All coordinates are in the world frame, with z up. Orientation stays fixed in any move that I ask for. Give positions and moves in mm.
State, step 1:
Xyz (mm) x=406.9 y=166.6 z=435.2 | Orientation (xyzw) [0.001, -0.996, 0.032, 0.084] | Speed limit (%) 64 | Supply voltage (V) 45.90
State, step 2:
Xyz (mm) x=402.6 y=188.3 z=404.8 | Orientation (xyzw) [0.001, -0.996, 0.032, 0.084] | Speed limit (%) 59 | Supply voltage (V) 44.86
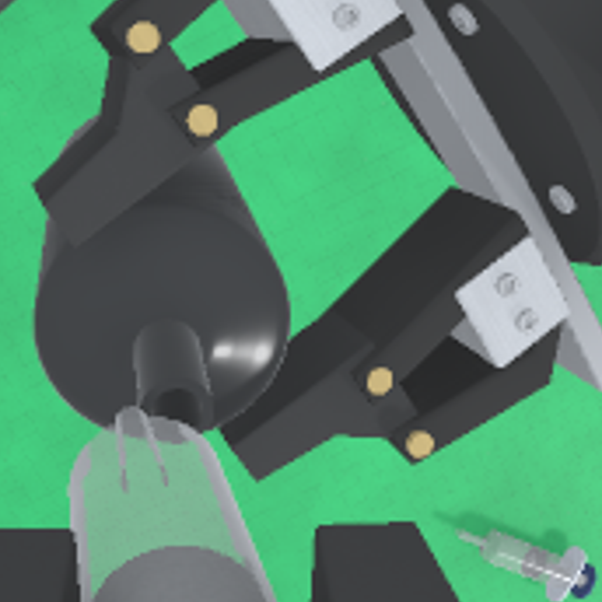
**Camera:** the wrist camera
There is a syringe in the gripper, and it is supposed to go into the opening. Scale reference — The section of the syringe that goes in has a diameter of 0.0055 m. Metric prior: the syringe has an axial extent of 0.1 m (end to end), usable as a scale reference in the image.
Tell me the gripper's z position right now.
404.8 mm
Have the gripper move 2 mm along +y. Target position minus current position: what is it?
x=0.0 y=2.0 z=0.0
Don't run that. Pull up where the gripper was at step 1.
x=406.9 y=166.6 z=435.2
